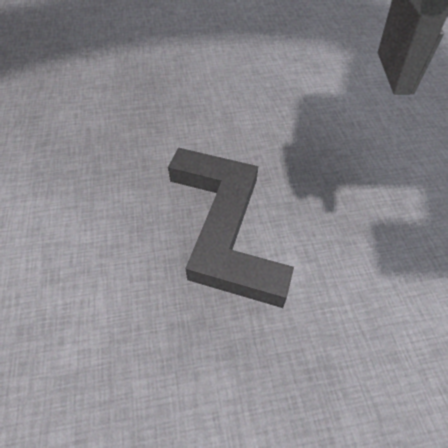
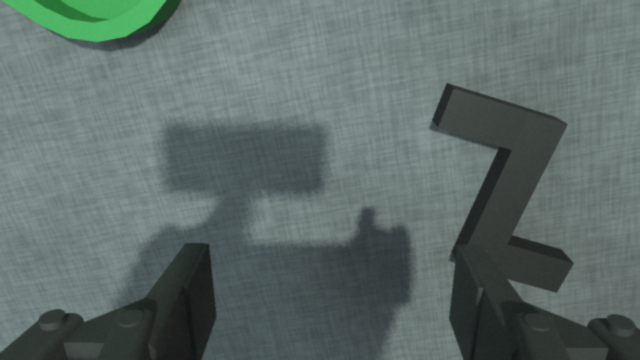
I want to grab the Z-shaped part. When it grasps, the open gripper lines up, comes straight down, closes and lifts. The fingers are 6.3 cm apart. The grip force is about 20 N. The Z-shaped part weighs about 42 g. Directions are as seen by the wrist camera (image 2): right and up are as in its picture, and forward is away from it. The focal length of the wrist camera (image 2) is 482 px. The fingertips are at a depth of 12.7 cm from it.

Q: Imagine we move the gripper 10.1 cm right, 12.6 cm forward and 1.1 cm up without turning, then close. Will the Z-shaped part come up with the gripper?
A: Yes
